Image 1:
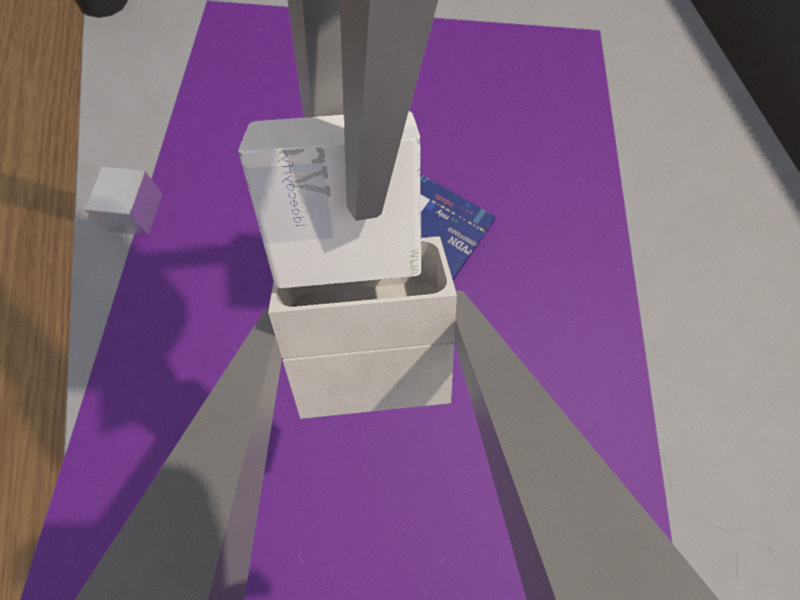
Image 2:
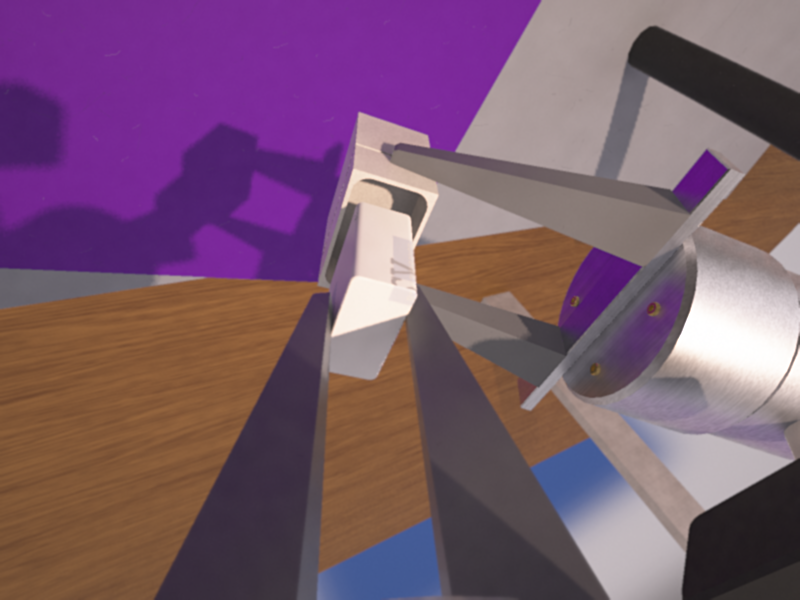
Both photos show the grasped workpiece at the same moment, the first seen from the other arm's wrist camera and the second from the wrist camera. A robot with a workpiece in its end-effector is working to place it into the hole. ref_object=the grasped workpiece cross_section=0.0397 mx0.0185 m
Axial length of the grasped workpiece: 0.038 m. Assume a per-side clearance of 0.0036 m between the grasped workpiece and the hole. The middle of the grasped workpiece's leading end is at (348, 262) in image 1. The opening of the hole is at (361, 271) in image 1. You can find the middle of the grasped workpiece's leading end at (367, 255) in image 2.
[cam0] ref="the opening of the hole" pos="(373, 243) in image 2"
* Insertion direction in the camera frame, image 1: [0.04, 0.75, 0.66]
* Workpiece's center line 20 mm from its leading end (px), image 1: (339, 199)
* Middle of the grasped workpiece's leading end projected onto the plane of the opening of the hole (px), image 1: (349, 270)
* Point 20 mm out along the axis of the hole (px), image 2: (372, 280)
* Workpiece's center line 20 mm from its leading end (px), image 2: (366, 292)
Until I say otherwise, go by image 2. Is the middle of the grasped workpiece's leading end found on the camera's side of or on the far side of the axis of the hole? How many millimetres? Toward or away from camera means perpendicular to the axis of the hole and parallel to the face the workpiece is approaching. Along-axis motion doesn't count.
3.1 mm to the far side
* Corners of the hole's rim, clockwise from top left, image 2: (356, 173), (433, 197), (387, 299), (321, 283)
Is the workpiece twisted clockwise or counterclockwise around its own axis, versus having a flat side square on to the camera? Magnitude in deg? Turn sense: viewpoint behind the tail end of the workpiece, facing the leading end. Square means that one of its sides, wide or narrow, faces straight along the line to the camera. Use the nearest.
15.0° clockwise
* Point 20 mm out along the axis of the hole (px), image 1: (354, 210)
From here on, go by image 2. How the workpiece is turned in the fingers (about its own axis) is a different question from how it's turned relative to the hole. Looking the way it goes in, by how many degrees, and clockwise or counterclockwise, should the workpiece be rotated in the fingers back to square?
It should be rotated 20.9° counterclockwise back to square.
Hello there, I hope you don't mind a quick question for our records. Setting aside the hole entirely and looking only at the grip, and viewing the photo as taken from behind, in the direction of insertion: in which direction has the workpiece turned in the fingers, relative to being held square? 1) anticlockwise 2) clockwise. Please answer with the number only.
2
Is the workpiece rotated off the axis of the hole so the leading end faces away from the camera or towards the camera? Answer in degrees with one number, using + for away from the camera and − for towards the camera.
0.1
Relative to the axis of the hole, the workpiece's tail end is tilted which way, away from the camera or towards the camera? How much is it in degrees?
0.1° towards
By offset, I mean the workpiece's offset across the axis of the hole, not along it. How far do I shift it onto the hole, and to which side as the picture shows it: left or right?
1.9 mm to the right
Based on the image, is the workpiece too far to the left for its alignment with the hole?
Yes
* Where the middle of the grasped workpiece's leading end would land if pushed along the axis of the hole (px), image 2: (367, 250)
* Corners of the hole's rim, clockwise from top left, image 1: (283, 252), (435, 239), (450, 292), (274, 308)
